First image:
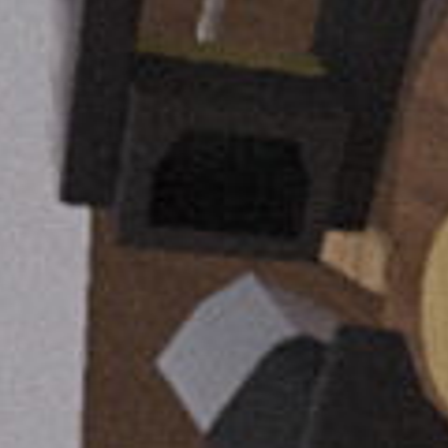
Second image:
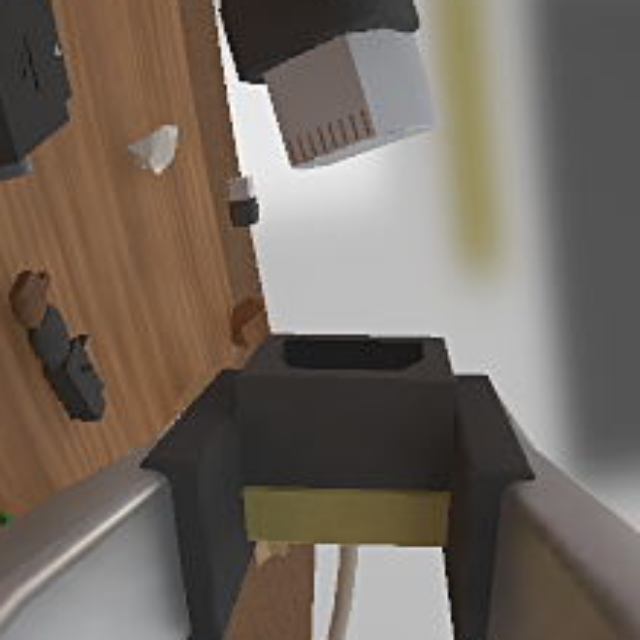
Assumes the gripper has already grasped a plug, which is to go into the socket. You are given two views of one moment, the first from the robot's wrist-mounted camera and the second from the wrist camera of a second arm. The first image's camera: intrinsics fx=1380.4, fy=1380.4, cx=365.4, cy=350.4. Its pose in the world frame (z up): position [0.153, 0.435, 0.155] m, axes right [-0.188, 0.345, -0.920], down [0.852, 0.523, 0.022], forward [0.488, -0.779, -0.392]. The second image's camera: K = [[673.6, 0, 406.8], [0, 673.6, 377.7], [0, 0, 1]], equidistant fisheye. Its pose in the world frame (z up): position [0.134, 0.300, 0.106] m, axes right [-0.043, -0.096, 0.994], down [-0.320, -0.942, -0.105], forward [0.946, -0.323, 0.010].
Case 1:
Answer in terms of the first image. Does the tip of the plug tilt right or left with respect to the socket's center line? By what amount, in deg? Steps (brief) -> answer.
Tip at (255, 339)
10 mm back along its center line: (294, 389)
If it were straight, that would be at (270, 385)
The difference has a component of 21.7 px right
At about 8.85 px/mm, that's 21.7 / 8.85 = 2.5 mm
Its back end leans asin(2.5 / 10) = 14° that way, so its tip points left
Answer: 14° left
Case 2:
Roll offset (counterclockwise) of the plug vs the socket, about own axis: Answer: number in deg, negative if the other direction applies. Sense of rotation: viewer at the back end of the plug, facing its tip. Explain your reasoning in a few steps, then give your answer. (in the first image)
Across its tip, its midline runs from (220, 385) to (292, 292)
Matched to the socket, that would run from (244, 388) to (268, 288)
So it's rolled about 28° clockwise
Answer: -28
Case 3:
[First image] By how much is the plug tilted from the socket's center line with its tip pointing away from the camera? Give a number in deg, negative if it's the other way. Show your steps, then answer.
If it were straight, the plug would be seen about 33° from end-on
It's seen about 46° from end-on
Its back end leans 46 - 33 = 13° away from the camera, so its tip points toward the camera
Answer: -13
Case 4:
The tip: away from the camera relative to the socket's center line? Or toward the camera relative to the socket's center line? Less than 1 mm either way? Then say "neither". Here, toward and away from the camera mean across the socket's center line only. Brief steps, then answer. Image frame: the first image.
The first image: tip at (255, 339), socket at (232, 184)
The second image: tip at (358, 149), socket at (350, 354)
Let g be the gap along the axis, d the offset away from the first image's camera, and s the offset to the right in the first image
s ≈ -3.4 mm
In the first image it looks 18.1 mm out along the axis: 0.44 g + 0.9 d + 0.02 s = 18.1
In the second image it looks 29.9 mm out along the axis: 0.96 g + 0.26 d - 0.11 s = 29.9
Solving: g = 29.1 mm, d = 5.9 mm
Answer: away
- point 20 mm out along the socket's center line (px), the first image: (257, 254)
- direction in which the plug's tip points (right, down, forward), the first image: [-0.49, -0.58, 0.65]
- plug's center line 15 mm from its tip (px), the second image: (330, 55)
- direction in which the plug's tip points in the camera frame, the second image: [0.28, 0.93, 0.24]
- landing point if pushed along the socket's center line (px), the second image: (355, 341)
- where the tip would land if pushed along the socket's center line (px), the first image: (221, 229)
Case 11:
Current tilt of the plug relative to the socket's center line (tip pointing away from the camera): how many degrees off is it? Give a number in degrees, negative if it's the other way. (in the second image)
-5
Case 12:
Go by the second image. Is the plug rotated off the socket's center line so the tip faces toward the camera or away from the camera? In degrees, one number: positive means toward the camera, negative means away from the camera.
5
